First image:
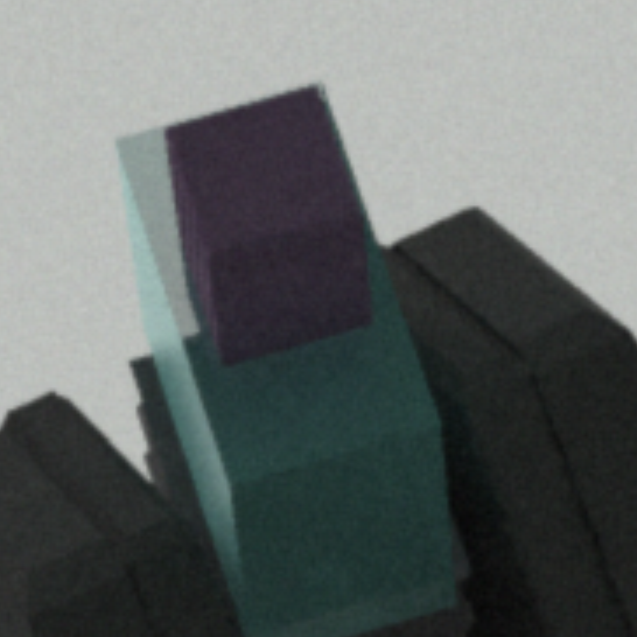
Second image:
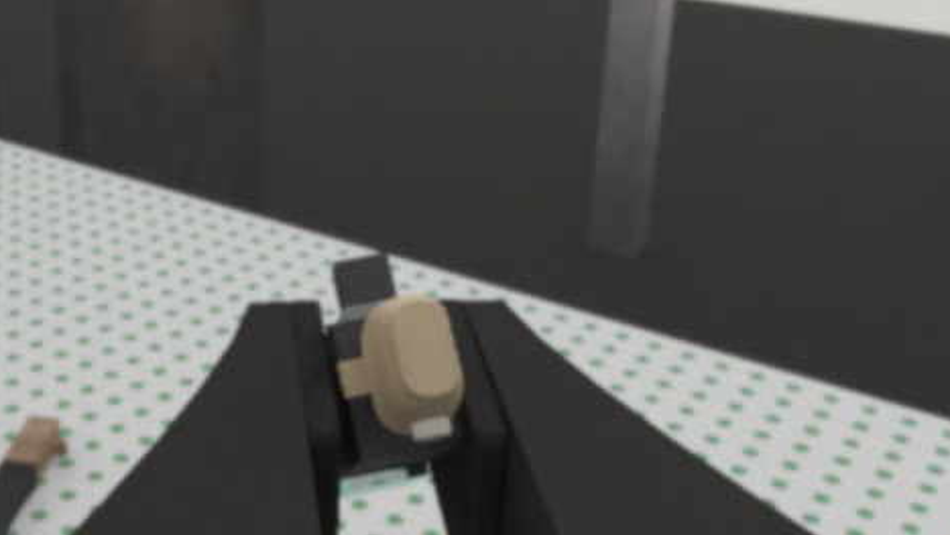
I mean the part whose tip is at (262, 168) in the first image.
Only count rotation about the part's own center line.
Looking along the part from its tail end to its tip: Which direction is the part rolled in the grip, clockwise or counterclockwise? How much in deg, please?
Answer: 10 degrees counterclockwise

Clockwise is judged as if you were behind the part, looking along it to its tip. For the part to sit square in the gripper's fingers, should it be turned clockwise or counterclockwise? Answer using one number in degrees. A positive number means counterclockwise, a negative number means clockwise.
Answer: -10
